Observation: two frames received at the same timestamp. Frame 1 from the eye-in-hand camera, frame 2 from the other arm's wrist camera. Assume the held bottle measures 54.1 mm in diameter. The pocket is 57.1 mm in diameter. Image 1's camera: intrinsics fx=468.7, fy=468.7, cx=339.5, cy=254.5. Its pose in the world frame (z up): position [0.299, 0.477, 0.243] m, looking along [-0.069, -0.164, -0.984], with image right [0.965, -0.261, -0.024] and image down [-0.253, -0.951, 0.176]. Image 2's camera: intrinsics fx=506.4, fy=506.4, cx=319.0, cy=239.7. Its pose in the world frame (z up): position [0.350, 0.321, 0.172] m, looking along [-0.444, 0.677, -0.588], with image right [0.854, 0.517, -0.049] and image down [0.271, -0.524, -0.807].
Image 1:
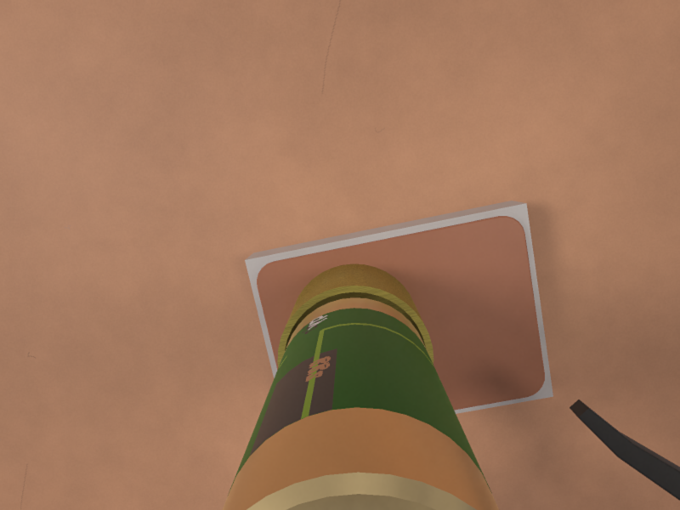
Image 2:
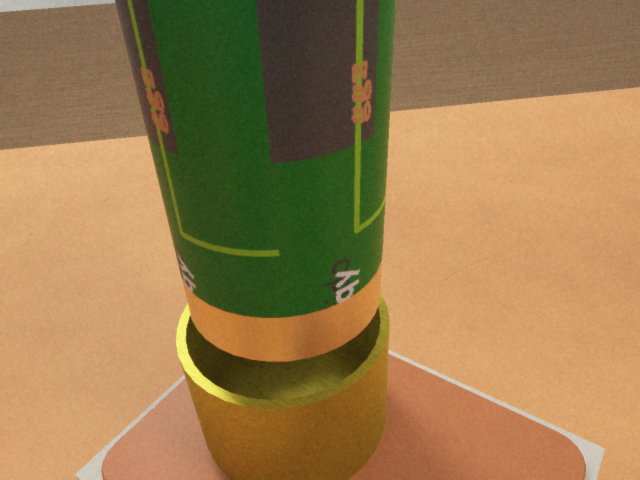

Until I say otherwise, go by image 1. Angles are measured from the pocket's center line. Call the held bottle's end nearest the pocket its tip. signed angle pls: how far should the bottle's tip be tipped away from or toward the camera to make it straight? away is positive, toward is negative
-2°

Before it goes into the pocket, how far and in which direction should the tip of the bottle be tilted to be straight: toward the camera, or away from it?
2° toward the camera
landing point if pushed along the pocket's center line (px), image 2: x=288, y=315

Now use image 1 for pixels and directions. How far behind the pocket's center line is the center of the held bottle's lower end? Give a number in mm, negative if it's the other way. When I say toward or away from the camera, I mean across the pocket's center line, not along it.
-1.9

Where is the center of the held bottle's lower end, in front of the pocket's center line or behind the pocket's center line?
in front
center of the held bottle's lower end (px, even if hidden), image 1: x=355, y=365
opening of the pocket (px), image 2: x=283, y=318
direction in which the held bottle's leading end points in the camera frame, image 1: [0.02, -0.15, 0.99]
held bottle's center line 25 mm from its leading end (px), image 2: x=279, y=220
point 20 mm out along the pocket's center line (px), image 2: x=276, y=265
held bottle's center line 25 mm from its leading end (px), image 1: x=356, y=394
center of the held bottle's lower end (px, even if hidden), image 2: x=285, y=294
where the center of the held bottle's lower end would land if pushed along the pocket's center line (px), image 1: x=355, y=357

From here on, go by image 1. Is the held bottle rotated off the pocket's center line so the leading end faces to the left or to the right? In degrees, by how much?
0 deg
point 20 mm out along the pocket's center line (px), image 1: x=355, y=383
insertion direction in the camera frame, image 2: [0.05, 0.81, 0.59]
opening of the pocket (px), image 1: x=355, y=361
